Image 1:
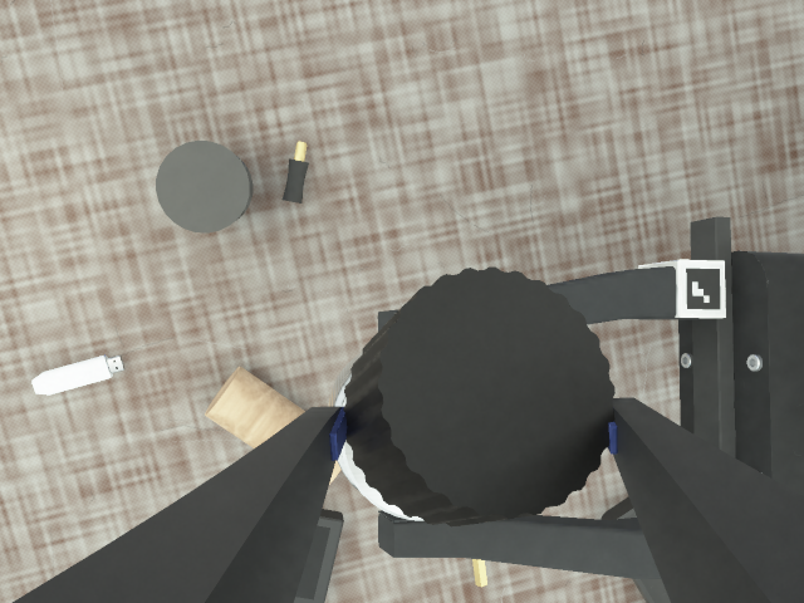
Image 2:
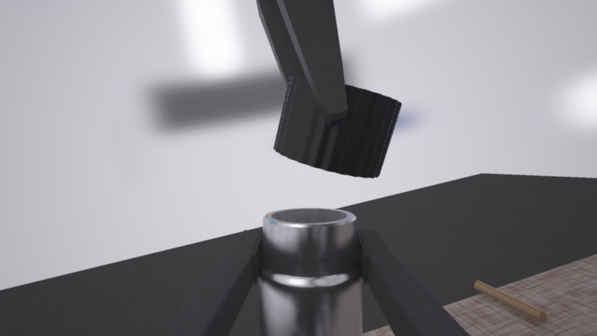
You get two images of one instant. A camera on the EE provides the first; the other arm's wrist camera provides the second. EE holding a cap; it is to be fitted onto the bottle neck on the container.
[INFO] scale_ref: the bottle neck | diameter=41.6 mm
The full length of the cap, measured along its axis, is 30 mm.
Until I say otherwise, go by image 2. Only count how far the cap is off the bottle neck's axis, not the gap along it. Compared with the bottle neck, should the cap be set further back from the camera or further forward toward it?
Further back
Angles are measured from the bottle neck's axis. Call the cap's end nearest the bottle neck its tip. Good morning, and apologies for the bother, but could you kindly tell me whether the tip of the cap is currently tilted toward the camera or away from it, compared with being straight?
Away
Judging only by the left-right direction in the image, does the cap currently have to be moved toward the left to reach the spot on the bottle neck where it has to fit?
Yes
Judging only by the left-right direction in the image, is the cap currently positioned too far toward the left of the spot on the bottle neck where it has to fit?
No
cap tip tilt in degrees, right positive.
-15
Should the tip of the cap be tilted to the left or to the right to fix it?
The tip should be tilted to the right.
